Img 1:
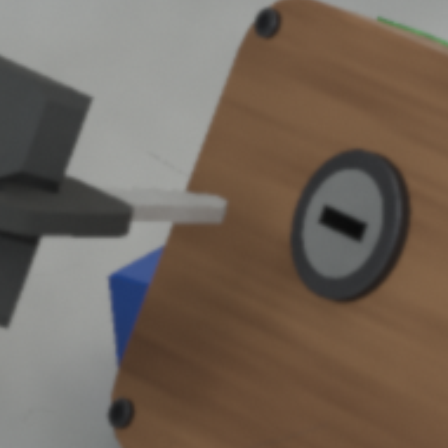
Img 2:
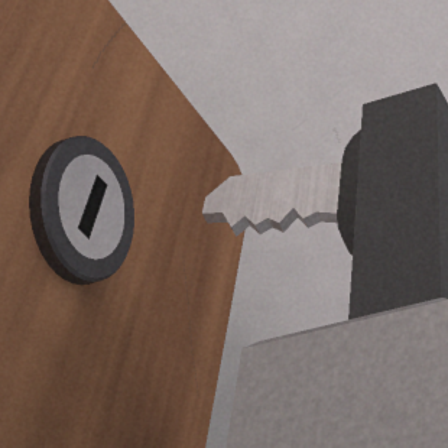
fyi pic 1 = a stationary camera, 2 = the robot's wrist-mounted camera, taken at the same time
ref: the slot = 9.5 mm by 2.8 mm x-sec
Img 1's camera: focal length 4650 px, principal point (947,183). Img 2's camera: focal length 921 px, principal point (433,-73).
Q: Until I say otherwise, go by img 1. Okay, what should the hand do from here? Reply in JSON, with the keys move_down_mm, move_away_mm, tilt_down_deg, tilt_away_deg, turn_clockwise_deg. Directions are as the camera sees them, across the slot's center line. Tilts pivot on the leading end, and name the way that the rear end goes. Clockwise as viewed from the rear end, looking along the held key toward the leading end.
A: {"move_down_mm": -2.3, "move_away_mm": -4.3, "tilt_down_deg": -11, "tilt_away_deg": -2, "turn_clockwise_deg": 0}
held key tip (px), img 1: (219,206)
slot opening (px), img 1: (342,223)
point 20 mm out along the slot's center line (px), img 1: (234,192)
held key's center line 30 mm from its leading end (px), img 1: (32,200)
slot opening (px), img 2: (92,205)
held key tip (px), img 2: (206,210)
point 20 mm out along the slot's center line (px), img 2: (214,171)
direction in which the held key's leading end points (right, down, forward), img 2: [-0.98, 0.15, 0.10]
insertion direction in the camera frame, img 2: [-0.93, 0.31, 0.21]
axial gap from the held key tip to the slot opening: 17.9 mm
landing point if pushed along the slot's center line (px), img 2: (95,240)
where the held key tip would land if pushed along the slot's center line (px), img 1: (317,234)
